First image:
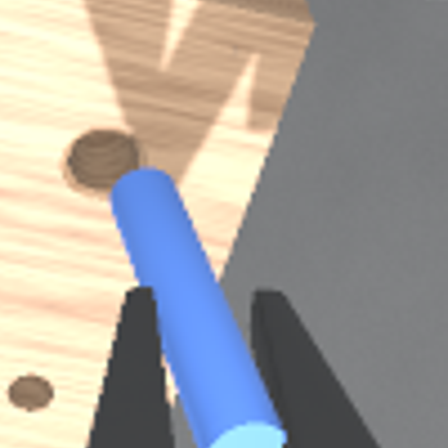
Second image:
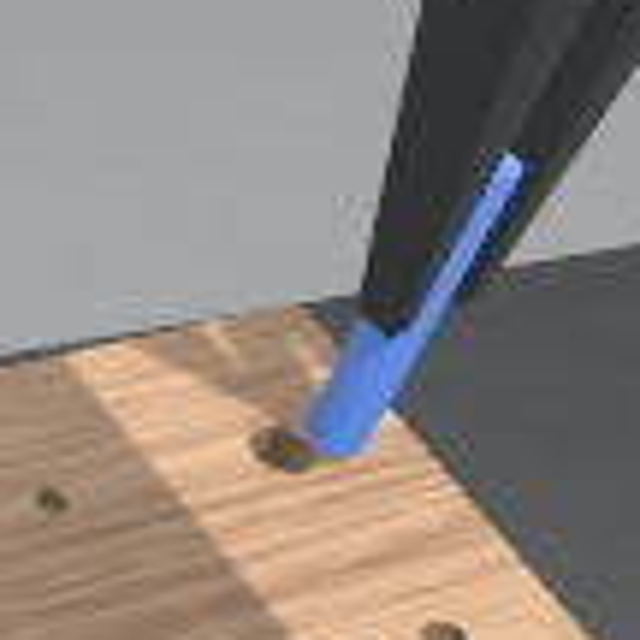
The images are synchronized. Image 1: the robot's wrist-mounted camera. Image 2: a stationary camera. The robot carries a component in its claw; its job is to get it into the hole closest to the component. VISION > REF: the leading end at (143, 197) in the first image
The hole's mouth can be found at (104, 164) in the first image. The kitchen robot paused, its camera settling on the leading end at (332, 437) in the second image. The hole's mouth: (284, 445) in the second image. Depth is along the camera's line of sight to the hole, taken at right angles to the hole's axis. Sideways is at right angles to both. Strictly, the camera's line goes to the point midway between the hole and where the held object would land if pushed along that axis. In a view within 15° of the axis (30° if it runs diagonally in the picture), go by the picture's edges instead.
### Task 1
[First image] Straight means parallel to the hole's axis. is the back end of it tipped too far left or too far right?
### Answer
right
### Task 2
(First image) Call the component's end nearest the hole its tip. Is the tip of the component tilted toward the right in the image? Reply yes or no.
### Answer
no
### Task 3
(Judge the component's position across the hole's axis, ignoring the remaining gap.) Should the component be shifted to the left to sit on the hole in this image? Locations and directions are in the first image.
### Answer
Yes
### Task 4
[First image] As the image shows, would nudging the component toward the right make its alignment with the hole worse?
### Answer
Yes
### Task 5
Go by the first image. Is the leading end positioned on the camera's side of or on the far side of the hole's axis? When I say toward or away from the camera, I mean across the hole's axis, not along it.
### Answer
Far side
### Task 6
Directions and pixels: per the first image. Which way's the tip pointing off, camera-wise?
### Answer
Toward the camera.
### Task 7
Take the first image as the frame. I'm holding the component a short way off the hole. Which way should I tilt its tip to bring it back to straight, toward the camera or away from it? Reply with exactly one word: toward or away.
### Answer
away
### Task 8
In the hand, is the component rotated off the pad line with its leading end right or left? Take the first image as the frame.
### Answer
Left
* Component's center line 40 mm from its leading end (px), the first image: (230, 414)
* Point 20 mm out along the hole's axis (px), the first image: (111, 258)
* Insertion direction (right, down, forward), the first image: [0.00, -0.47, 0.88]
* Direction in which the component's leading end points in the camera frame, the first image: [-0.15, -0.47, 0.87]
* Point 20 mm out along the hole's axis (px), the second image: (333, 334)
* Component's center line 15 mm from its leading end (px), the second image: (381, 349)
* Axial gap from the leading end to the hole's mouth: 0.002 m
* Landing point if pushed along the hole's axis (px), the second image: (327, 448)
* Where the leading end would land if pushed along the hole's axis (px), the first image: (142, 188)
